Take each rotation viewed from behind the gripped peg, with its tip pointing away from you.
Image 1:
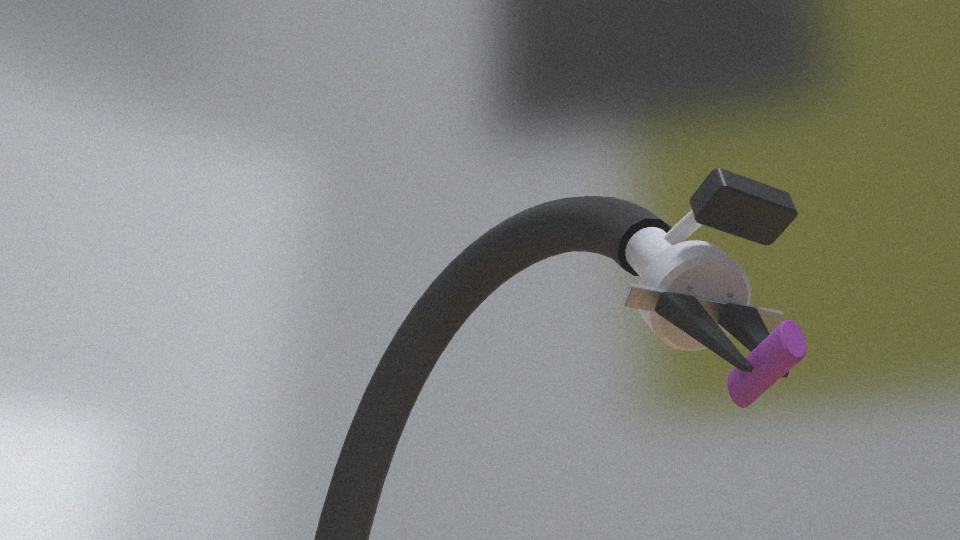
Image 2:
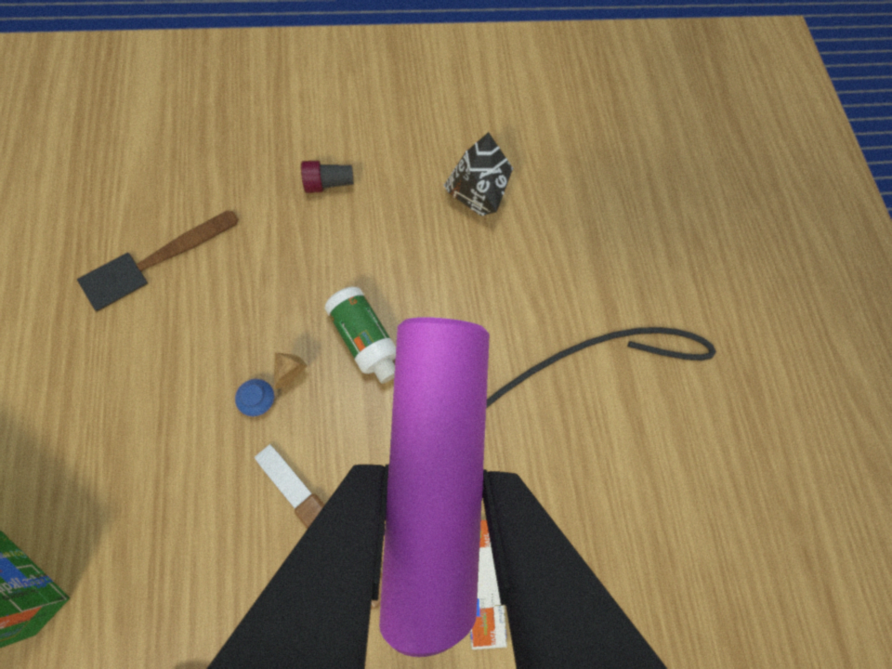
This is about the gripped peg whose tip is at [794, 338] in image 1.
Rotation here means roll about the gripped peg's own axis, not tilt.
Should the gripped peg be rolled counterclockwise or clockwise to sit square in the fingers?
Clockwise
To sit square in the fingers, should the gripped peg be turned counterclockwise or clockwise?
Clockwise
